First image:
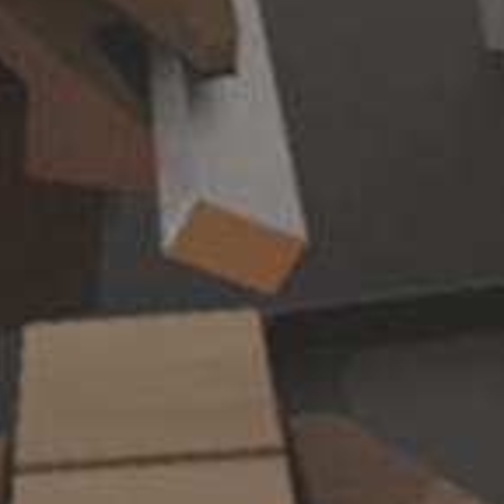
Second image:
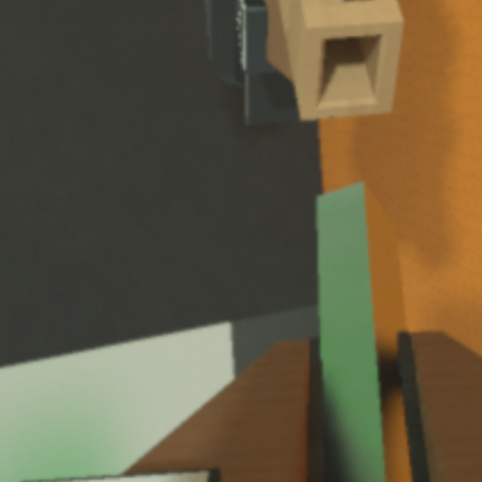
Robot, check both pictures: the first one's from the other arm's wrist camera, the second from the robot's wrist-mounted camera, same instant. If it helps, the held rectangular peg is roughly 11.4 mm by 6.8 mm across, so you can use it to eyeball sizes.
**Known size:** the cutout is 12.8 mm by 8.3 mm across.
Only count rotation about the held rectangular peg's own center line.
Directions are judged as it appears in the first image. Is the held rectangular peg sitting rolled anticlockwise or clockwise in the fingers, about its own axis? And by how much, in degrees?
22 degrees clockwise
